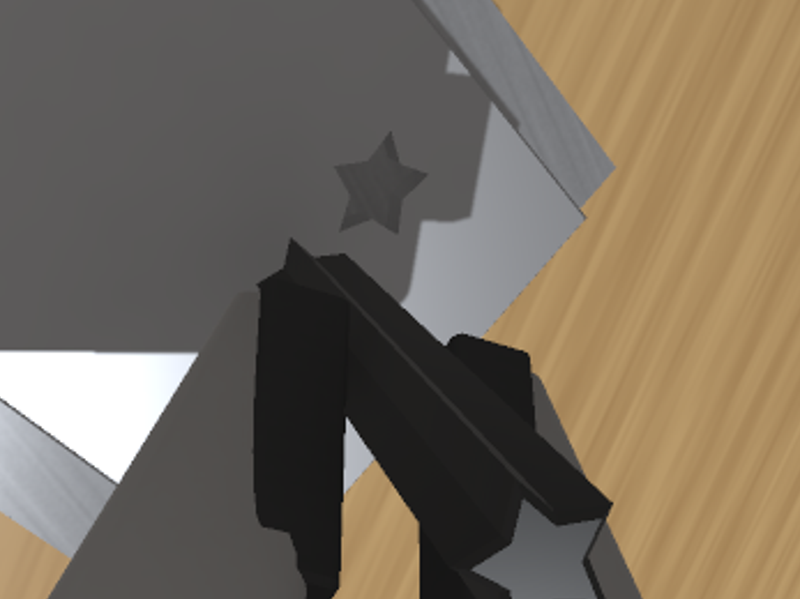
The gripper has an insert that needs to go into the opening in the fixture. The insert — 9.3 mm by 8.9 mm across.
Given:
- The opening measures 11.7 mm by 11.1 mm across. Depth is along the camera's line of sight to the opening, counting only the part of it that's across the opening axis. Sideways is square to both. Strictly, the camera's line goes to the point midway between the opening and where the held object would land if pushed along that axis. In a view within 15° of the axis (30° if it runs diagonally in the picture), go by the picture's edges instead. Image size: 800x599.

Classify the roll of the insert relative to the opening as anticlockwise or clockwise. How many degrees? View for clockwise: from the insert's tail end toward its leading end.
27° anticlockwise

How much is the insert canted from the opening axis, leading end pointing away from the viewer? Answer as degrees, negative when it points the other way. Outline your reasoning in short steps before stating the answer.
If it were straight, the insert would be seen about 34° from end-on
It's seen about 15° from end-on
Its tail end leans 34 - 15 = 19° toward the viewer, so its leading end points away from the viewer
Answer: 19

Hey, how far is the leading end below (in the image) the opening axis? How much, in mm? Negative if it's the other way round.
12.1

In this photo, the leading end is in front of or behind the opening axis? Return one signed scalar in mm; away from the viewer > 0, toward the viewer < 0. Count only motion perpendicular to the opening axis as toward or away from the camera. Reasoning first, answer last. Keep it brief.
Leading end at (304, 281), opening at (378, 188)
Gap along the axis ≈ 4.3 mm
Pushed straight in, it lands at (285, 267)
Its miss has a component of 34.6 px toward the viewer
Scale that way ≈ 8.11 px/mm
Offset = 34.6 / 8.11 = 4.3 mm
Answer: -4.3

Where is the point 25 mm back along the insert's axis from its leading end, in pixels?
(354, 341)

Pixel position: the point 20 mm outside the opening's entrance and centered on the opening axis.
(485, 250)

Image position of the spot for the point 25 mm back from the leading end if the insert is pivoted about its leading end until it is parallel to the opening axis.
(436, 379)

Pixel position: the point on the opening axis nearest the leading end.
(399, 200)
